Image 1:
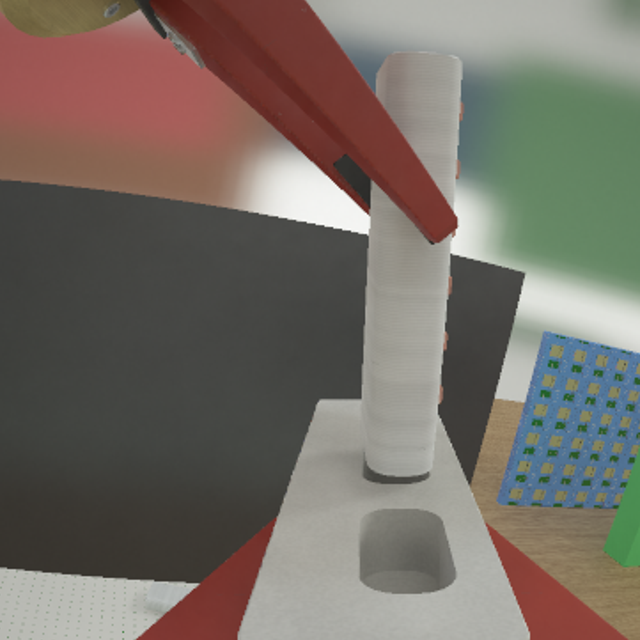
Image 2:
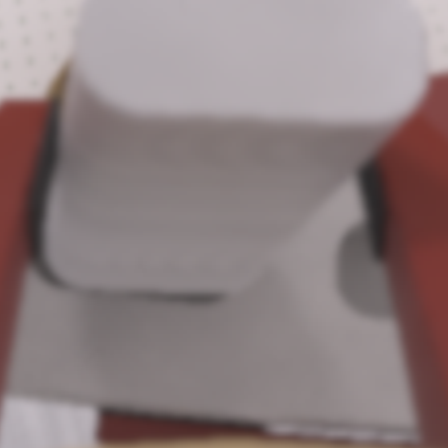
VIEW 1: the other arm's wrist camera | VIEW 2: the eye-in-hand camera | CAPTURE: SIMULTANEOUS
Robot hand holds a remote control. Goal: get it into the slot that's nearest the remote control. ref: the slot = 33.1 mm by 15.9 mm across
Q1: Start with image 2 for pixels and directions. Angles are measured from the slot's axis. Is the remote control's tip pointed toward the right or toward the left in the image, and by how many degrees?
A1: Toward the left, 7°

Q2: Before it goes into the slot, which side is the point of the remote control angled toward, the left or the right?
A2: It's angled toward the left.

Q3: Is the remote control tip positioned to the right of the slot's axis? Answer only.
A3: yes

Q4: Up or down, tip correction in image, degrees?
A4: Up 2°

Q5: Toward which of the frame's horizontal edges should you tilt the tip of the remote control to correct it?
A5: Toward the top edge

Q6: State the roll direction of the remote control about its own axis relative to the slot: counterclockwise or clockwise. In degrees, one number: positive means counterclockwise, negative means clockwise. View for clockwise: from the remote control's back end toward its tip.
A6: +5

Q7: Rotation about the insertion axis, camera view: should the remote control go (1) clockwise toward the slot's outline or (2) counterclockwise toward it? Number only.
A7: 1
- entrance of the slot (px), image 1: (394, 460)
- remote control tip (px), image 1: (394, 446)
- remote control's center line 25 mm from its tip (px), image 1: (400, 346)
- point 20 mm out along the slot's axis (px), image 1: (394, 380)
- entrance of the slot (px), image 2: (136, 244)
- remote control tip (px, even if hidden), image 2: (154, 243)
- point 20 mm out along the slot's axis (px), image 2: (131, 220)
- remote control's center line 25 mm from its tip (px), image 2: (174, 204)
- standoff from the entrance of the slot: 4.4 mm
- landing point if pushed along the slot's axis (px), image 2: (155, 248)
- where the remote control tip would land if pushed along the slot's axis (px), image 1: (393, 464)

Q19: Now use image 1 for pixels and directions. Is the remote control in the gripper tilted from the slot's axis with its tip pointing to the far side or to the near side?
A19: far side

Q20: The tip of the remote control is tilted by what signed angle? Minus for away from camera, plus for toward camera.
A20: -7°
